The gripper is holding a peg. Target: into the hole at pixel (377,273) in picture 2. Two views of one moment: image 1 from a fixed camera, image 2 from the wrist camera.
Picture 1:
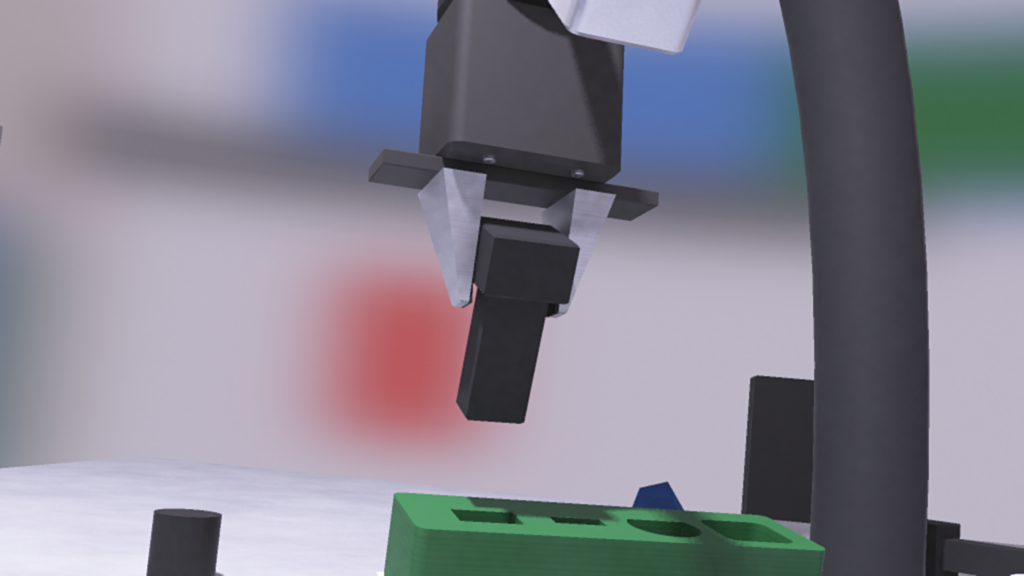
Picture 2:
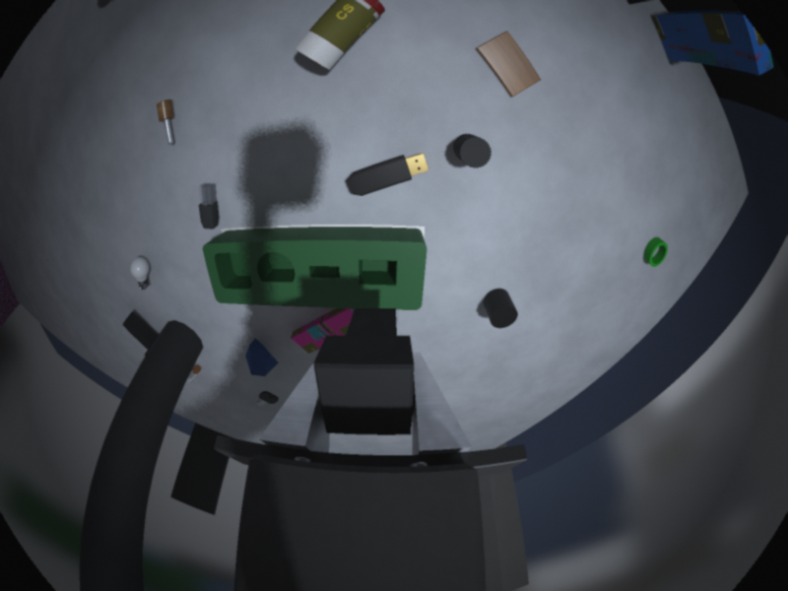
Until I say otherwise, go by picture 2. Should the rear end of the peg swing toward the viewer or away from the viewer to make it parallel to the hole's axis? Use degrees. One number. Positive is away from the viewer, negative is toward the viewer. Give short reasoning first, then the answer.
If it were straight, the peg would be seen about 35° from end-on
It's seen about 24° from end-on
Its rear end leans 35 - 24 = 11° toward the viewer, so its leading end points away from the viewer
Answer: 11

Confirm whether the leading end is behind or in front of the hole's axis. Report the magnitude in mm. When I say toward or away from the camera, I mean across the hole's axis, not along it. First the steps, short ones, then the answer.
Picture 2: leading end at (375, 320), hole at (377, 273)
Picture 1: leading end at (489, 415), hole at (487, 515)
Let g be the gap along the axis, d the offset away from picture 2's camera, and s the offset to the right in picture 2
s ≈ 1.6 mm
In picture 2 it looks 27.1 mm out along the axis: 0.43 g + 0.9 d - 0.01 s = 27.1
In picture 1 it looks 37.1 mm out along the axis: 0.97 g + 0.23 d - 0.05 s = 37.1
Solving: g = 35.2 mm, d = 13.3 mm
Answer: 13.3 mm behind

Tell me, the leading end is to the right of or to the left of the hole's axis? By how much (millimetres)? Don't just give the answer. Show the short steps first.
Leading end at (375, 320), hole at (377, 273)
Gap along the axis ≈ 35.1 mm
Pushed straight in, it lands at (378, 291)
Its miss has a component of 2.5 px to the right
Scale that way ≈ 1.5 px/mm
Offset = 2.5 / 1.5 = 1.7 mm
Answer: 1.7 mm right
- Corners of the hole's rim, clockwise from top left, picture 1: (450, 507), (512, 511), (525, 524), (461, 520)
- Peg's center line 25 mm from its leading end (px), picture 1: (501, 352)
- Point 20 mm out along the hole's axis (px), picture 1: (494, 462)
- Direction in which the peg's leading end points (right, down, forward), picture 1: [-0.19, 0.96, 0.23]
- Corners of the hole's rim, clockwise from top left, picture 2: (358, 260), (396, 261), (395, 285), (359, 284)
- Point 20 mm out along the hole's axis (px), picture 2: (376, 287)
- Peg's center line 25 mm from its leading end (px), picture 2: (373, 341)
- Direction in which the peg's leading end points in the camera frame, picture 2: [-0.01, -0.31, 0.95]
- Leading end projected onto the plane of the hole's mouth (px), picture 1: (477, 506)
